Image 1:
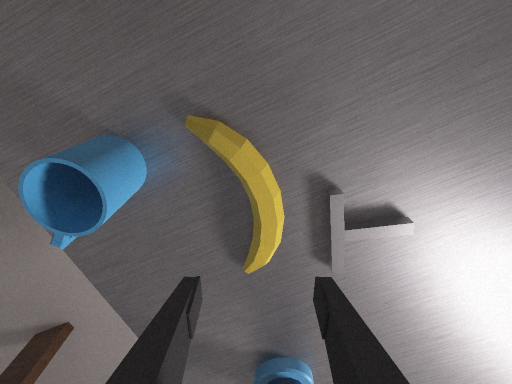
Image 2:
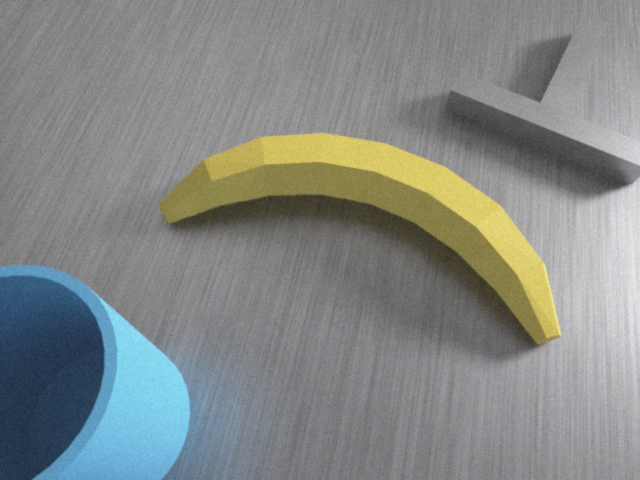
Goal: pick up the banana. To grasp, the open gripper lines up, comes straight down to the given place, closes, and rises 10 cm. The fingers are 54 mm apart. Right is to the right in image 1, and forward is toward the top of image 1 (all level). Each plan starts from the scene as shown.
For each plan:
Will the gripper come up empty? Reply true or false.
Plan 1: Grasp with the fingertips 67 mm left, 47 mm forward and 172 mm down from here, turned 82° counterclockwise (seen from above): true
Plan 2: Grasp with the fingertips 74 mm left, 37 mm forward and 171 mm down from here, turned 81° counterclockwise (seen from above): true
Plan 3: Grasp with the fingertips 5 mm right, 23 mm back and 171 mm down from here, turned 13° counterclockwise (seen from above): false
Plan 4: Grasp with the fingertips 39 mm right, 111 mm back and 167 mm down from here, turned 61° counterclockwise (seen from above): true
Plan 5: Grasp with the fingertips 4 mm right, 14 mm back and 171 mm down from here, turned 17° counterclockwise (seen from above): false
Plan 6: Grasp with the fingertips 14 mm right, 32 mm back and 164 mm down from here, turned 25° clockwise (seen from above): true
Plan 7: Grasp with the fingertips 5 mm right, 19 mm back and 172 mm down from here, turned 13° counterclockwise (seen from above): false
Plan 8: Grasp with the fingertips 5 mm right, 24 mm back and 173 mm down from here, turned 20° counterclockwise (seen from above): false
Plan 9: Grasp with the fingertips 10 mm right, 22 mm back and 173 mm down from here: false
